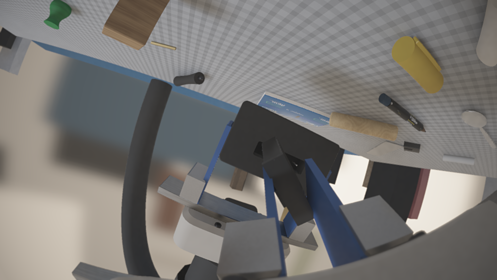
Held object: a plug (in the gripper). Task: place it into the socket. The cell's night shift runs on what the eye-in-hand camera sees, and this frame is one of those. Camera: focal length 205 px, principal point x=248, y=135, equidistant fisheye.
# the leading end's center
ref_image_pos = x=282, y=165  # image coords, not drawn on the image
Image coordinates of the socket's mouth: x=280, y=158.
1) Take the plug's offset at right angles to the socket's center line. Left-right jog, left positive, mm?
-1.9 mm
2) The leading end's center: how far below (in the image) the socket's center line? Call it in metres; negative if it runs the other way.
+0.0005
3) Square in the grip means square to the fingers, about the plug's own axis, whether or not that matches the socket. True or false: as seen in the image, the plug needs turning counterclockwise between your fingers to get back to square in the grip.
False
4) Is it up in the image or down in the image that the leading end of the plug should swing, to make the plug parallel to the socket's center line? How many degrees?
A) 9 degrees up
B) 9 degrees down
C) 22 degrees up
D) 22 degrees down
B
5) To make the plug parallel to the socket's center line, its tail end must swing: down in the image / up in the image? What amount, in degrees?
9 degrees up
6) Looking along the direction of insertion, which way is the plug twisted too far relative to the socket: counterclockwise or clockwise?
clockwise
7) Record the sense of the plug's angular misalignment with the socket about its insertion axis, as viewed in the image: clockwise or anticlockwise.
clockwise
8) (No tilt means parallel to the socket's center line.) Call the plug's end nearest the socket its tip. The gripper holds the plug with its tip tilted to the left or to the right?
The tip is tilted to the right.
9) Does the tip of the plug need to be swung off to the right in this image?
No.
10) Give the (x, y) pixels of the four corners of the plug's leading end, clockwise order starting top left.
x=261, y=143, x=275, y=135, x=301, y=185, x=288, y=192
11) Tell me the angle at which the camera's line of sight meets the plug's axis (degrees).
24
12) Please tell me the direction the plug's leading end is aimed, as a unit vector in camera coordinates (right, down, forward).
[0.03, -0.25, 0.97]
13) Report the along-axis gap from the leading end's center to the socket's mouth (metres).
0.0157
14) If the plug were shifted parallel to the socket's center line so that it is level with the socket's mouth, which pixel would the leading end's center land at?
x=277, y=159
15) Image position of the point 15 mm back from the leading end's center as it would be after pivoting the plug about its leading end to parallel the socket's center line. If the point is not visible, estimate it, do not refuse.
x=289, y=173
